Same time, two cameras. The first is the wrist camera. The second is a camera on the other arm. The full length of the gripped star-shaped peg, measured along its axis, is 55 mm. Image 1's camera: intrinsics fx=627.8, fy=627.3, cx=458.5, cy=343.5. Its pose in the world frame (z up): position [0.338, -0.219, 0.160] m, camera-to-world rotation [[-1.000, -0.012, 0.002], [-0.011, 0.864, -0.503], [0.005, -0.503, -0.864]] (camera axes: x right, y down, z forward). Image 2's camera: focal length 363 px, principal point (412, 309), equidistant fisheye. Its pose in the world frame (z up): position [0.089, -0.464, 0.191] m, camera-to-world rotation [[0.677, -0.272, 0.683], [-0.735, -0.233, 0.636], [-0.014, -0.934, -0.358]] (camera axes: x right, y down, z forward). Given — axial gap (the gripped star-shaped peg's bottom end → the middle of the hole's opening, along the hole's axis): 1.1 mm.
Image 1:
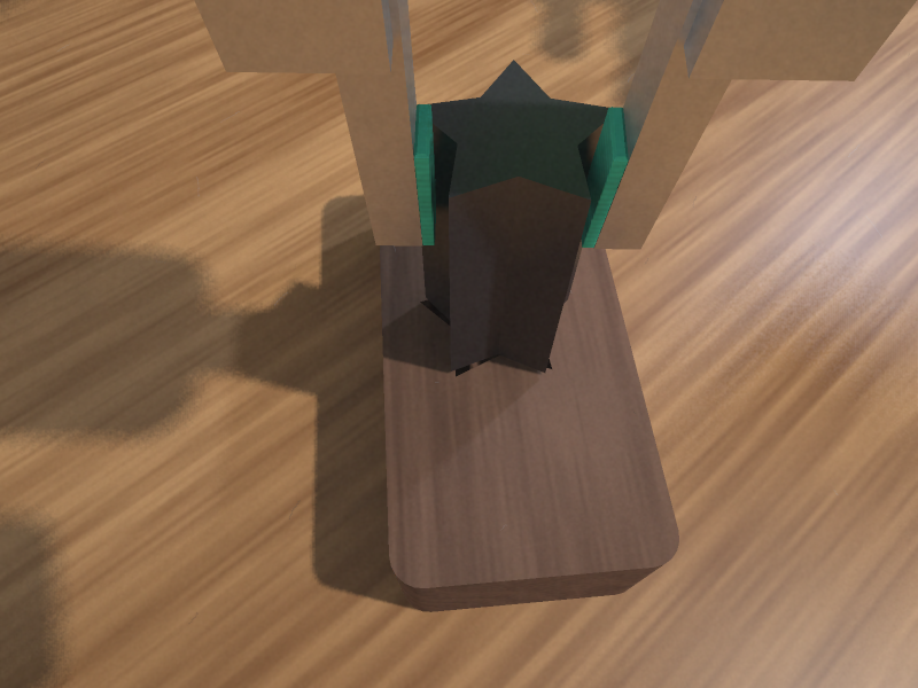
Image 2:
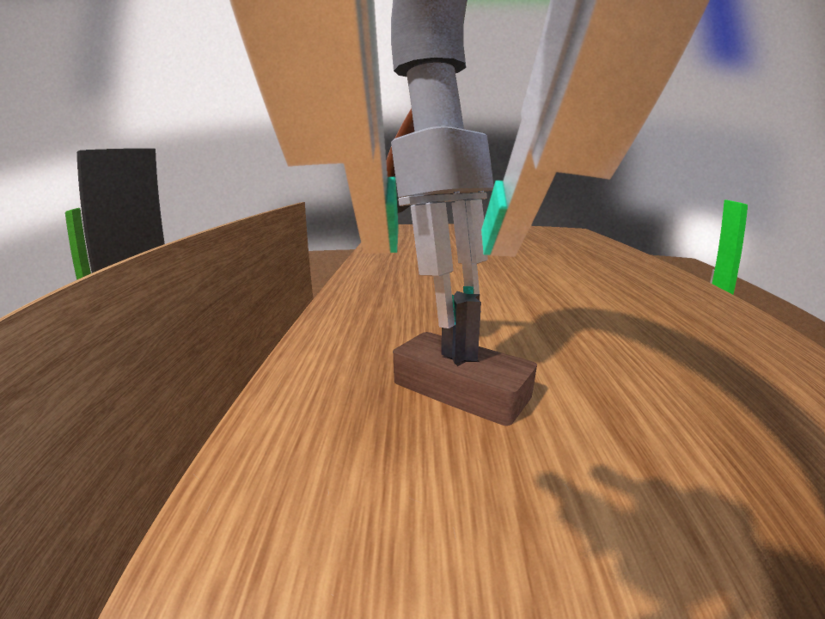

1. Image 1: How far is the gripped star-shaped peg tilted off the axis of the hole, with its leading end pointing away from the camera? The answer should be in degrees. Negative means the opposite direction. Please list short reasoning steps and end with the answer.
If it were straight, the gripped star-shaped peg would be seen about 33° from end-on
It's seen about 33° from end-on
Its back end leans 33 - 33 = 0°
Answer: 0
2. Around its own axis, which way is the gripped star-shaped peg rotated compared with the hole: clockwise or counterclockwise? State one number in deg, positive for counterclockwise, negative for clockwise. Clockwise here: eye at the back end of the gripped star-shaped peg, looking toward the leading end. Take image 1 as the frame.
-6
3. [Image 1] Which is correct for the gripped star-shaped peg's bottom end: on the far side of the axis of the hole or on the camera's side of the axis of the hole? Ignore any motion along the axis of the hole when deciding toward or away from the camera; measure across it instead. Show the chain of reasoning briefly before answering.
Image 1: leading end at (497, 317), hole at (496, 316)
Image 2: leading end at (460, 355), hole at (461, 356)
Let g be the gap along the axis, d the offset away from image 1's camera, and s the offset to the right in image 1
s ≈ 0.2 mm
In image 1 it looks -0.2 mm out along the axis: 0.54 g + 0.84 d = -0.2
In image 2 it looks 1.2 mm out along the axis: 0.88 g - 0.31 d - 0.36 s = 1.2
Solving: g = 1.1 mm, d = -1.0 mm
Answer: camera's side
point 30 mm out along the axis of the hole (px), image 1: (504, 234)
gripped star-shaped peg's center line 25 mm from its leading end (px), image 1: (504, 250)
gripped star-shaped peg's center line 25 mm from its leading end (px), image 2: (462, 330)
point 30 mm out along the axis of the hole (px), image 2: (463, 326)
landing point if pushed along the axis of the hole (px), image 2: (460, 356)
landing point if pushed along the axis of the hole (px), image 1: (496, 320)
